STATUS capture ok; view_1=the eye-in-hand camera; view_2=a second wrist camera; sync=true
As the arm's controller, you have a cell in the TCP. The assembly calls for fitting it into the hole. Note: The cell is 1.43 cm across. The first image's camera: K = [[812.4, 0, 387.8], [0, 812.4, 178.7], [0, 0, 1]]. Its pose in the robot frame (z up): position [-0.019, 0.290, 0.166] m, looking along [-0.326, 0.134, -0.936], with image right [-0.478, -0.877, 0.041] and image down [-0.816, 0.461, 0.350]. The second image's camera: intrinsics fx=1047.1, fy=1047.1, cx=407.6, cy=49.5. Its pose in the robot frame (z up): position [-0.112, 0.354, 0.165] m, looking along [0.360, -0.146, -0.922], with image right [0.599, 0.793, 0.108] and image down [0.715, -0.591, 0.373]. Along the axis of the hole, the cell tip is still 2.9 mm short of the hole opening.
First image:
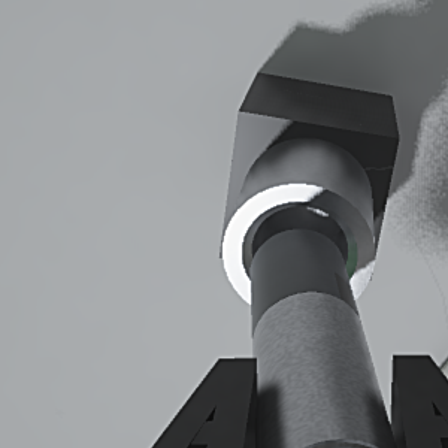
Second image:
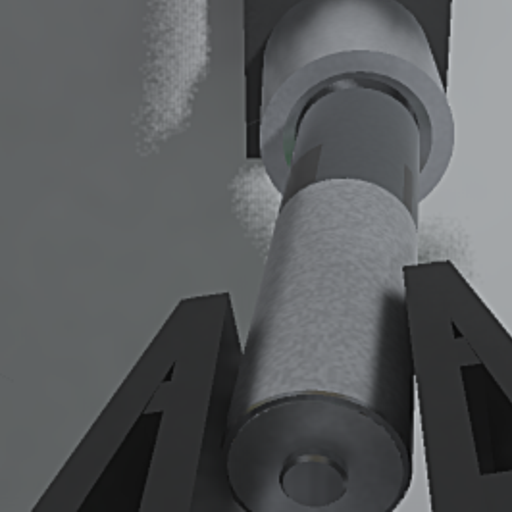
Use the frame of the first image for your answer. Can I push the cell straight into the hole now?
Not yet. Swing the cell's tail end 7 degrees left, pivoting on its tip. Move the cell 1.4 mm closer to the camera. Then guide it straight in.
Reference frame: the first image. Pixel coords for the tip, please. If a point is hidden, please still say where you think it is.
(297, 271)
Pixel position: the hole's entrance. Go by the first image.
(299, 255)
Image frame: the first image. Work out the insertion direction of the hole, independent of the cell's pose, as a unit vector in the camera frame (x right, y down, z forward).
[-0.04, -0.35, 0.94]
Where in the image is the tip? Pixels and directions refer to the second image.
(359, 141)
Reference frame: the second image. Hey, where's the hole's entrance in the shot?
(358, 140)
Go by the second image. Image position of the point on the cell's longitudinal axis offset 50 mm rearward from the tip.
(315, 470)
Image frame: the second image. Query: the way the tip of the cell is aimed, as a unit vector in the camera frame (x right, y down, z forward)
[0.02, -0.40, 0.92]
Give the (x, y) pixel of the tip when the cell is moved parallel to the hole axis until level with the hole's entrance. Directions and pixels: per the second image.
(357, 130)
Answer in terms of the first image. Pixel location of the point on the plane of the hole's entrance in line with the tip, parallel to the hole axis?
(298, 262)
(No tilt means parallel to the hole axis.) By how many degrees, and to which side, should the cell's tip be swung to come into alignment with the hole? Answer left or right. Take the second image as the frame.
8 degrees, left
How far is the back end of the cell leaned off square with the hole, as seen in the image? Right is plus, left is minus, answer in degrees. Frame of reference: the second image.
-8°
